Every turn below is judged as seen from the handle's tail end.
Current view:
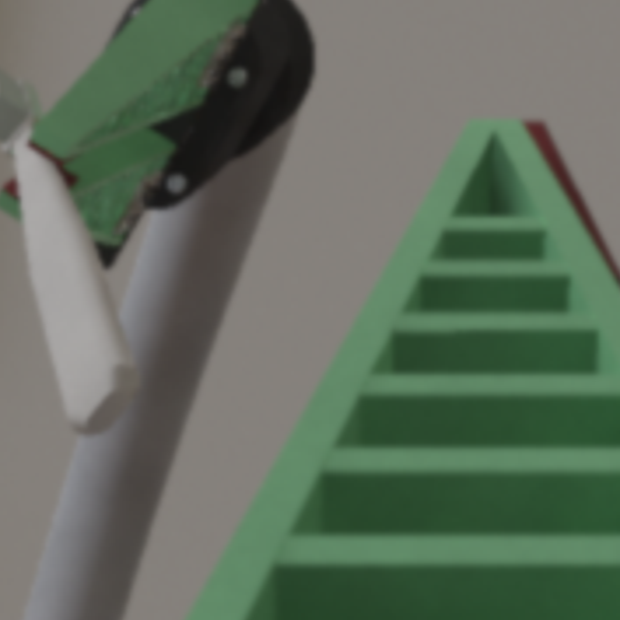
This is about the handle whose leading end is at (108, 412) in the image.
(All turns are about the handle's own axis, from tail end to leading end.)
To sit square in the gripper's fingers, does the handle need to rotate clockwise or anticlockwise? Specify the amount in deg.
10 degrees clockwise

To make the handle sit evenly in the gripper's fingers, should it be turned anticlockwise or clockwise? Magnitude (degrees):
10 degrees clockwise
